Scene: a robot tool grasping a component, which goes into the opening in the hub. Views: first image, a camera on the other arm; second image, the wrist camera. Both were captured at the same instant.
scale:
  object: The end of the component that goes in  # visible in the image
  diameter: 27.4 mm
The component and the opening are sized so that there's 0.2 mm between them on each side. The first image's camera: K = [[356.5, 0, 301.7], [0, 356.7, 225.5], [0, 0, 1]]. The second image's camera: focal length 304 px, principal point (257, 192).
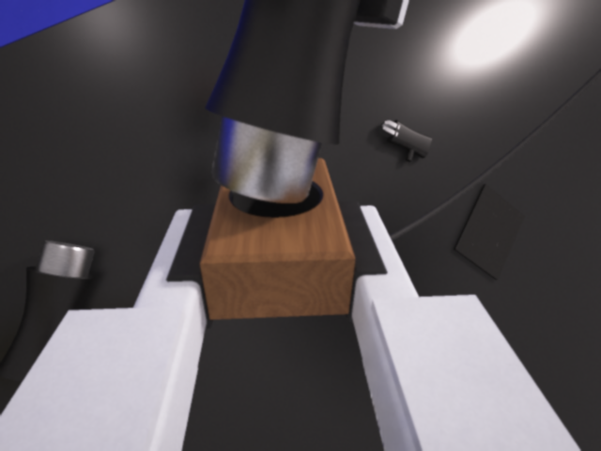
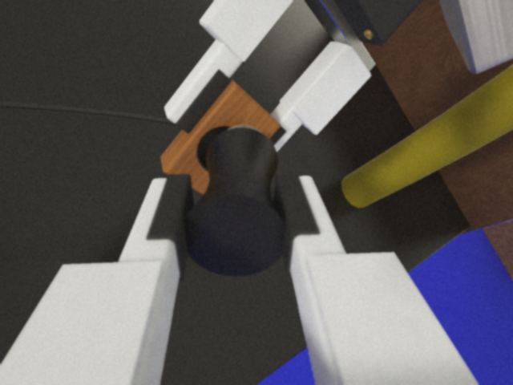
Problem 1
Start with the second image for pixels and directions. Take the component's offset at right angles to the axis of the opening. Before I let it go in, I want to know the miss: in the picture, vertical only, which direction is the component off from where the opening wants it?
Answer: Up
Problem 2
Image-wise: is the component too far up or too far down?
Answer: Too far up
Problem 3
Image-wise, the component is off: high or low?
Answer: High
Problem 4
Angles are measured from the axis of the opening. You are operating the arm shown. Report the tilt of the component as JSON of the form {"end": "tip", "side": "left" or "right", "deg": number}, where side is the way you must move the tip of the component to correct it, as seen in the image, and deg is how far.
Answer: {"end": "tip", "side": "left", "deg": 19.6}
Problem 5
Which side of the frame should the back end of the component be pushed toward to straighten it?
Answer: Right
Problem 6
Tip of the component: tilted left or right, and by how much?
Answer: Right by 19.6°
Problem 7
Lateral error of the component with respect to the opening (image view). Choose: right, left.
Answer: Right
